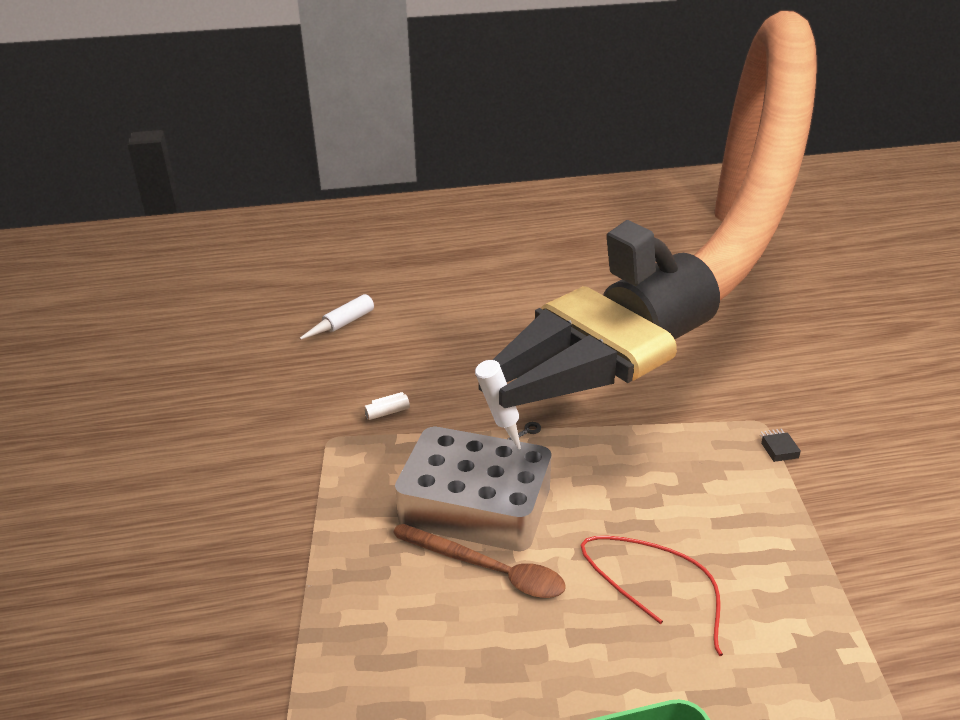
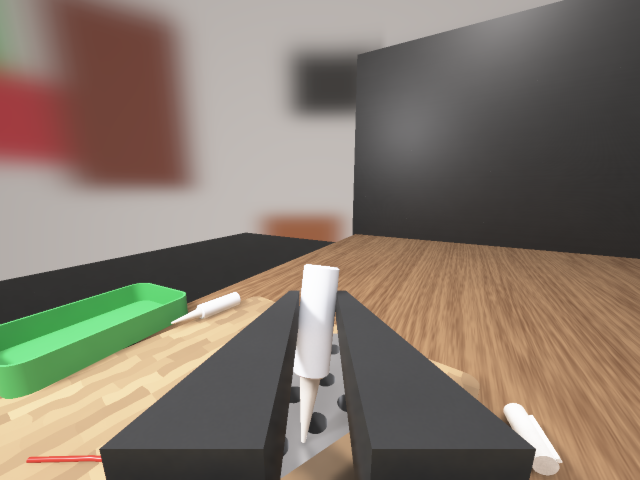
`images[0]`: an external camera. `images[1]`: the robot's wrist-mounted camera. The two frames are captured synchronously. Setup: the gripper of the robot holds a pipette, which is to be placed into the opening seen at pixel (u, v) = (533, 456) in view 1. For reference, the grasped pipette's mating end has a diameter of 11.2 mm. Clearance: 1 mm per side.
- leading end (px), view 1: (519, 448)
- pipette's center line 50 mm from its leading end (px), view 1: (501, 403)
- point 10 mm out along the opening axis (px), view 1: (533, 447)
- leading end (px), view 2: (303, 441)
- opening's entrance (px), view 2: (275, 446)
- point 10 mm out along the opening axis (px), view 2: (274, 429)
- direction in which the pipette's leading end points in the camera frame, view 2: [-0.11, 0.99, -0.07]
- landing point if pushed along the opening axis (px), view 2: (303, 442)
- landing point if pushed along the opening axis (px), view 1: (519, 449)

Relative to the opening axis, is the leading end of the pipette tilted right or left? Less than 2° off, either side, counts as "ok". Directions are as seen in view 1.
right

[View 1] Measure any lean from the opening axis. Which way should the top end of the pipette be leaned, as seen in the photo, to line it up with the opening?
Right

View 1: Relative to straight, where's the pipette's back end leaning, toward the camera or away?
It's leaning toward the camera.

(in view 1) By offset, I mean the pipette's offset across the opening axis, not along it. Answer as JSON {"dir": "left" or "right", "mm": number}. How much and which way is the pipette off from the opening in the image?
{"dir": "left", "mm": 10.7}

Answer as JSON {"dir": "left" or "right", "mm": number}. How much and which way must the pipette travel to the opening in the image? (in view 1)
{"dir": "right", "mm": 10.7}

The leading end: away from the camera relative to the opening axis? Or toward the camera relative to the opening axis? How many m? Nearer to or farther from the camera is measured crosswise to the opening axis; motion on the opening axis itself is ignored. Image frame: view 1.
away, 0.0085 m

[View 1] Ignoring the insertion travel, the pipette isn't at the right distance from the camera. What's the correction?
Bring it closer to the camera.
